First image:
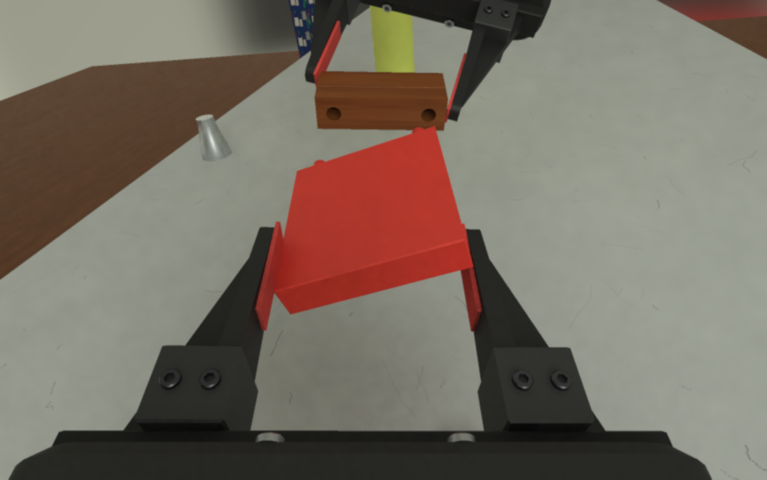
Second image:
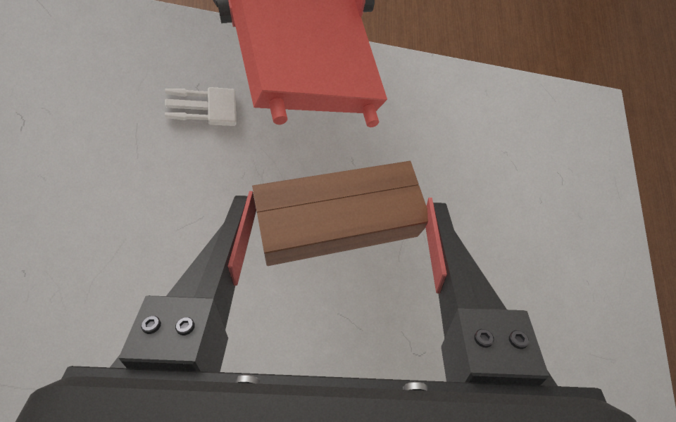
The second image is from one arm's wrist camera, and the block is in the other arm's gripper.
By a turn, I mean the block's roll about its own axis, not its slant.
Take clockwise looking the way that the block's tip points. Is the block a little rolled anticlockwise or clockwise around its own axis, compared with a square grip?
anticlockwise
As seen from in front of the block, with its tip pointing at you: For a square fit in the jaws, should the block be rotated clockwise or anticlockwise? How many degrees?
anticlockwise, 20°
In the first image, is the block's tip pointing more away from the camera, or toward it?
away
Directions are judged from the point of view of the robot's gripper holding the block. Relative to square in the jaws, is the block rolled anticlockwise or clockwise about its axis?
anticlockwise
